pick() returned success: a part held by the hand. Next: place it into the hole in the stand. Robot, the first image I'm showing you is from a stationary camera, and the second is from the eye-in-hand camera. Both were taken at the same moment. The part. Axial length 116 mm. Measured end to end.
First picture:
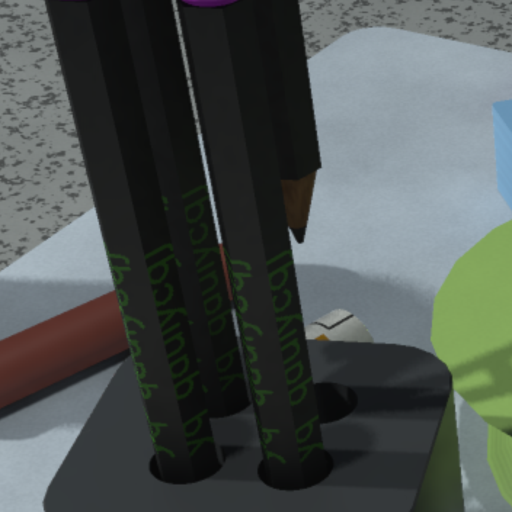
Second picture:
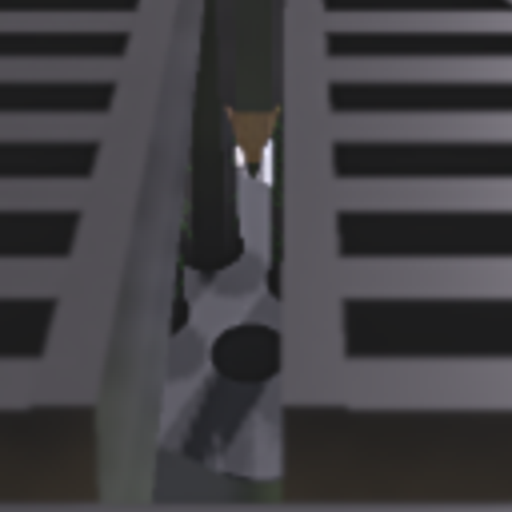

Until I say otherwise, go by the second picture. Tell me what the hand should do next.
Shift the part 1 mm away from the camera. Then guide it straight in.
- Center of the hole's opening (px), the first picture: (321, 402)
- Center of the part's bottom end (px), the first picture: (300, 242)
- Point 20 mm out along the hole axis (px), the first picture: (304, 291)
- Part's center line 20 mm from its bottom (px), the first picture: (280, 112)
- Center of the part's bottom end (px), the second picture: (253, 176)
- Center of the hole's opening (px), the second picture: (249, 352)
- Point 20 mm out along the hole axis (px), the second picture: (249, 225)
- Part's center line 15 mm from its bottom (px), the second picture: (252, 75)
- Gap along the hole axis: 28 mm
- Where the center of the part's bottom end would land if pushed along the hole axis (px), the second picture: (253, 355)
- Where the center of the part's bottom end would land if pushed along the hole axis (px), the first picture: (324, 399)
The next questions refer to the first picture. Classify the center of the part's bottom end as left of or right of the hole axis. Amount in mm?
1 mm right
